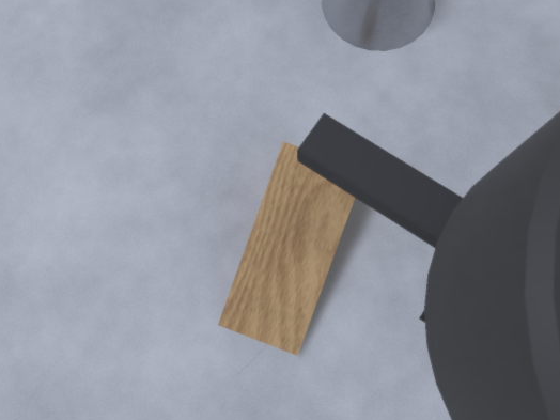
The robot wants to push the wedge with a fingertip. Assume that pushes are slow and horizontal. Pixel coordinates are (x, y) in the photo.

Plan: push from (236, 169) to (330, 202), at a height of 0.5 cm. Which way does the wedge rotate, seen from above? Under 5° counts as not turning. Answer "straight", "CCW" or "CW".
CW
